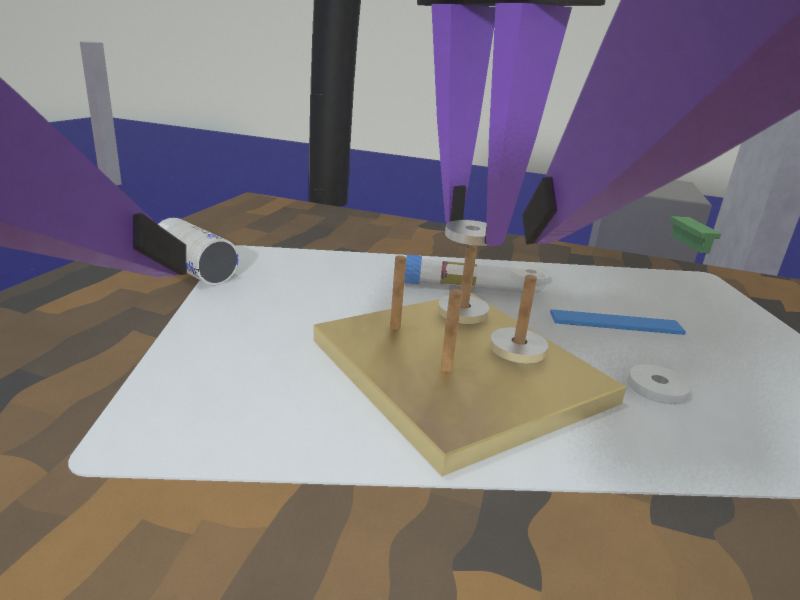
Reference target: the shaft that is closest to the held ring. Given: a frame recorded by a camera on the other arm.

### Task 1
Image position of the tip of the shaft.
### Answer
(471, 246)
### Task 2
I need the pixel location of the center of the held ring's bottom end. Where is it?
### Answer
(471, 236)
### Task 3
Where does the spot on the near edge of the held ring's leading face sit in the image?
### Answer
(470, 245)
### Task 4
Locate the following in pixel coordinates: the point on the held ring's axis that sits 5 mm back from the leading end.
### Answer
(472, 228)
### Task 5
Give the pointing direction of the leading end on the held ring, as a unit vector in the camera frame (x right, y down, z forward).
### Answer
[-0.07, 0.91, 0.42]
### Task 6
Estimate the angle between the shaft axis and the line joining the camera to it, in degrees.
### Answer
72°
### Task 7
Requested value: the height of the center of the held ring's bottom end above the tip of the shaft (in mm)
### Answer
6 mm
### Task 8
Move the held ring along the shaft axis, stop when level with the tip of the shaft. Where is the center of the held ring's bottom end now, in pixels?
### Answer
(470, 246)
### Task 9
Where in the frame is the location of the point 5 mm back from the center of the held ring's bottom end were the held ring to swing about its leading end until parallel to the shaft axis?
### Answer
(472, 228)
